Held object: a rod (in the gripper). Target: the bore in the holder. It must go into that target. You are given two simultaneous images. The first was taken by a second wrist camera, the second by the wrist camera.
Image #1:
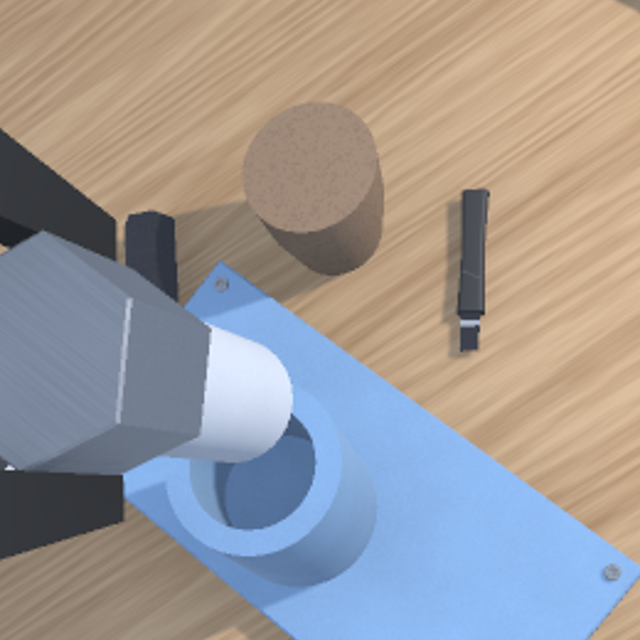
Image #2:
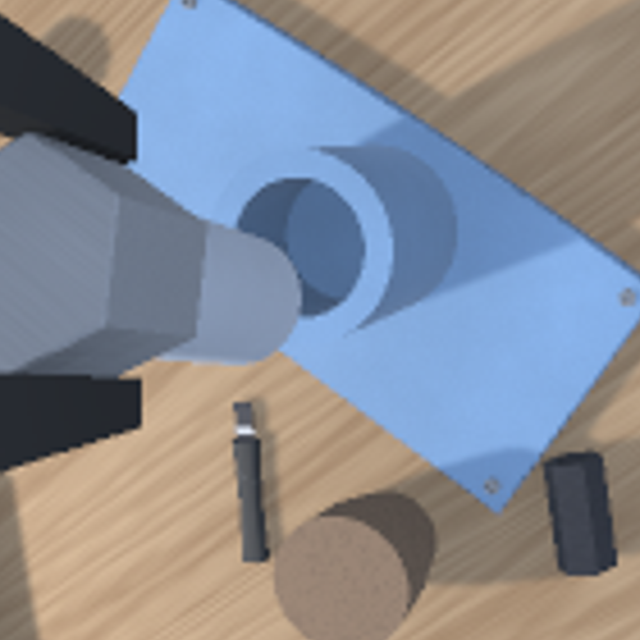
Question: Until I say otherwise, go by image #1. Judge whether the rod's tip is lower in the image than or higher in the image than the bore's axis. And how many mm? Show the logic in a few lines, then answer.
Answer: Tip at (234, 400), bore at (251, 465)
Gap along the axis ≈ 25.6 mm
Pushed straight in, it lands at (264, 433)
Its miss has a component of 31.5 px toward the top of the picture
Scale that way ≈ 4.24 px/mm
Offset = 31.5 / 4.24 = 7.4 mm
Final answer: Higher, 7.4 mm
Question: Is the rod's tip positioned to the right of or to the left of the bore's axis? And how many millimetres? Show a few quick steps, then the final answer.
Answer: Tip at (234, 400), bore at (251, 465)
Gap along the axis ≈ 25.6 mm
Pushed straight in, it lands at (264, 433)
Its miss has a component of 12.9 px to the right
Scale that way ≈ 4.23 px/mm
Offset = 12.9 / 4.23 = 3.0 mm
Final answer: Right, 3.0 mm
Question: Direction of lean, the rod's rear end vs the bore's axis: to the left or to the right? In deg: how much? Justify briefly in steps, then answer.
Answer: Tip at (234, 400)
50 mm back along its center line: (130, 376)
If it were straight, that would be at (152, 314)
The difference has a component of 23.6 px to the left
At about 5.64 px/mm, that's 23.6 / 5.64 = 4.2 mm
Its rear end leans asin(4.2 / 50) = 5° that way, so its tip points to the right
Final answer: Left, 5°
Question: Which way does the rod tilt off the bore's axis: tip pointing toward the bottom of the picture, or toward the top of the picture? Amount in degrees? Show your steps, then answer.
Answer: Tip at (234, 400)
50 mm back along its center line: (130, 376)
If it were straight, that would be at (152, 314)
The difference has a component of 57.9 px toward the bottom of the picture
At about 5.73 px/mm, that's 57.9 / 5.73 = 10.1 mm
Its rear end leans asin(10.1 / 50) = 12° that way, so its tip points toward the top of the picture
Final answer: Up, 12°
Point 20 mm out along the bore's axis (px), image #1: (227, 443)
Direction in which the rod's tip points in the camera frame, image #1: [0.34, -0.07, 0.94]
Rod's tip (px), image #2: (238, 299)
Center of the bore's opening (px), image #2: (297, 247)
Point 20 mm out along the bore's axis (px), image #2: (259, 257)
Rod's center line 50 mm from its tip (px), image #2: (123, 276)
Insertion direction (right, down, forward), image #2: [0.40, -0.28, 0.88]
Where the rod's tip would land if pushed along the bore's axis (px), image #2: (289, 283)
